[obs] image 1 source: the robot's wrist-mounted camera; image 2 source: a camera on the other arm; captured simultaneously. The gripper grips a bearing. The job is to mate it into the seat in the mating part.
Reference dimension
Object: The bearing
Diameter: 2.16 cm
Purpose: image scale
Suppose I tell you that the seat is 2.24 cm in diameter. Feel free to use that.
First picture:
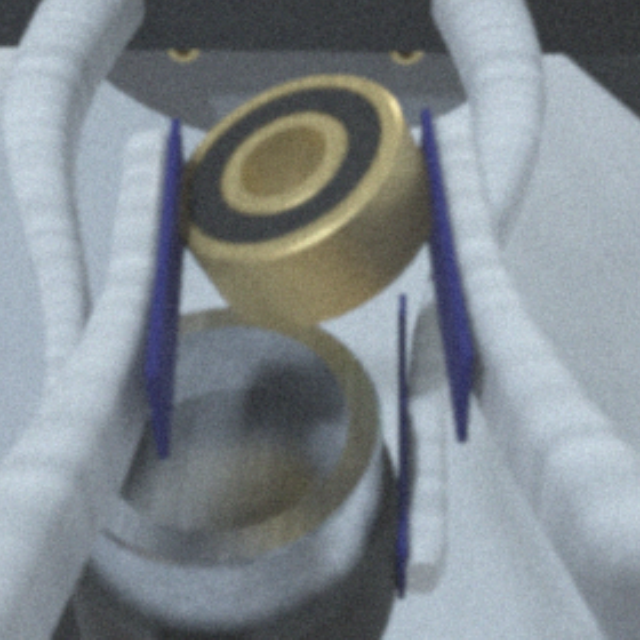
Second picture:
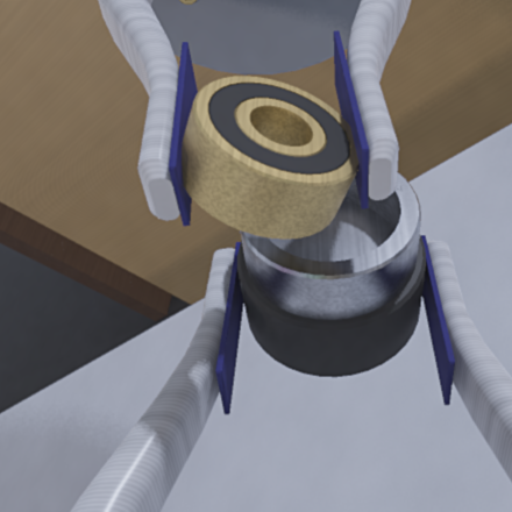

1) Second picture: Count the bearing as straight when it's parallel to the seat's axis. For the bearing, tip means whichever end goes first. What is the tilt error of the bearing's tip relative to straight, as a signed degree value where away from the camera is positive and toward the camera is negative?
-2°
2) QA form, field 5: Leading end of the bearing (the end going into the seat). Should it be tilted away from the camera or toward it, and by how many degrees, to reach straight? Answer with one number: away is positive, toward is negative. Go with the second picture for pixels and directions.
2°
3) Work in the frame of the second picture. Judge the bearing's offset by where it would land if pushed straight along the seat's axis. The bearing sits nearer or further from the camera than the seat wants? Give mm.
Nearer, 8.9 mm.
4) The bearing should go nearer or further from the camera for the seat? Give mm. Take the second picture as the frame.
Further, 8.9 mm.
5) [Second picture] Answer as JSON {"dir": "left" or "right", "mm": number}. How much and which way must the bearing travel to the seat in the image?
{"dir": "right", "mm": 9.5}
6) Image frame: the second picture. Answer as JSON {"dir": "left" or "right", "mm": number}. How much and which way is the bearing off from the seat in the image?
{"dir": "left", "mm": 9.5}
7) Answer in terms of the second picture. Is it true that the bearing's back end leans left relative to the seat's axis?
no
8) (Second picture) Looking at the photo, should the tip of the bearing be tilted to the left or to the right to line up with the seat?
To the right.
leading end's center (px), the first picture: (324, 228)
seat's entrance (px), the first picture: (223, 420)
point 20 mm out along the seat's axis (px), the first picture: (207, 257)
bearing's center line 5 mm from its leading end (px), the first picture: (301, 190)
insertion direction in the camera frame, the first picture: [0.00, 0.83, 0.56]
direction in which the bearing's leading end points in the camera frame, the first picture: [0.38, 0.73, 0.56]
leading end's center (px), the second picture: (260, 179)
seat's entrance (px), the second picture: (329, 207)
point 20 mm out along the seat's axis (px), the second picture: (325, 101)
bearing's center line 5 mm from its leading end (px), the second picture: (272, 149)
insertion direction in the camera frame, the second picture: [0.01, 0.73, 0.69]
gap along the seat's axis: 14.6 mm
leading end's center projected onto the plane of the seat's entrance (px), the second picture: (270, 254)
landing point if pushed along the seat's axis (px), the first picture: (327, 341)
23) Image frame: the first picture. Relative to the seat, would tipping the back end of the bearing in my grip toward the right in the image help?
Yes
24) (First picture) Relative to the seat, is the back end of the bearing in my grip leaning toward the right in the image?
No
